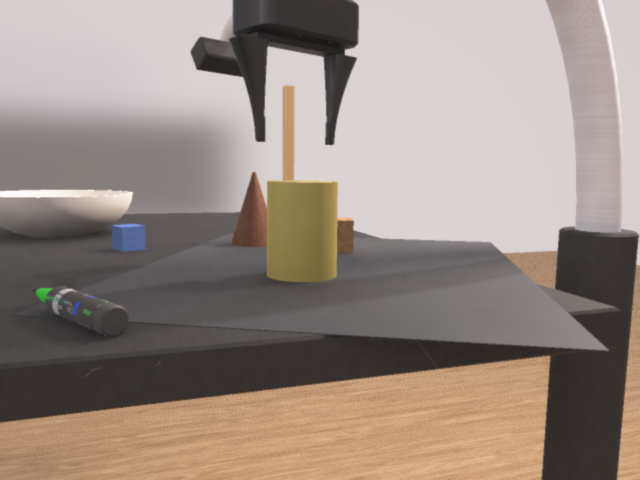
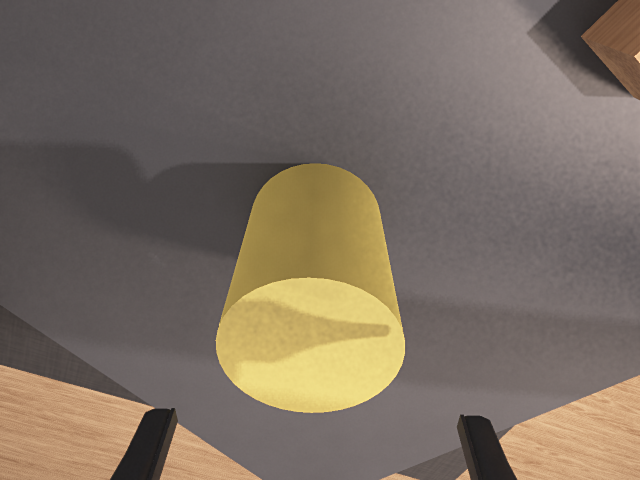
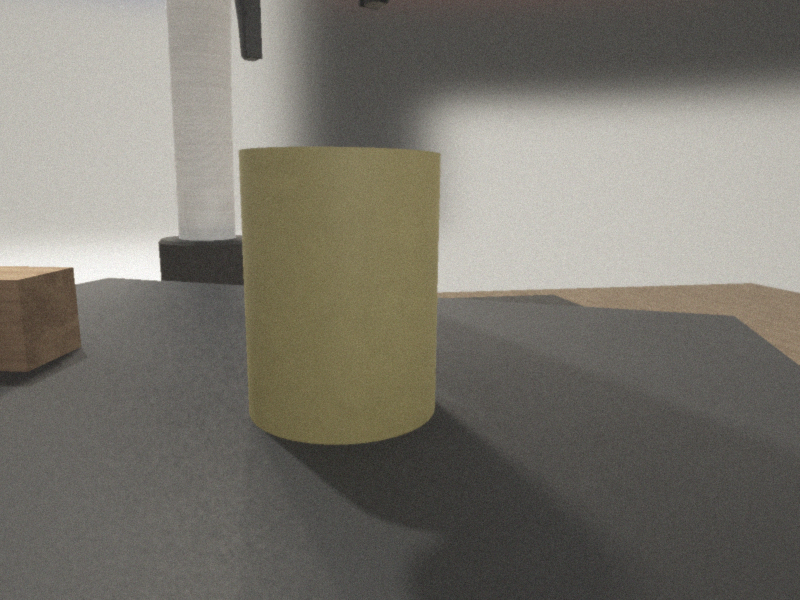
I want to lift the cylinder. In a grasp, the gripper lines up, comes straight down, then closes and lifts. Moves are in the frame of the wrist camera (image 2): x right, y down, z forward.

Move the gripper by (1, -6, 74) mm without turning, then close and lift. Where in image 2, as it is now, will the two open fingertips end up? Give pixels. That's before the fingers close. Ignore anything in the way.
(234, 331) and (405, 335)

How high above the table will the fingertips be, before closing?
49 mm

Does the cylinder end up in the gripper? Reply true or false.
false

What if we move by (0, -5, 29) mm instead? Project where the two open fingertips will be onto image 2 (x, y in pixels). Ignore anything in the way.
(205, 363) and (430, 368)
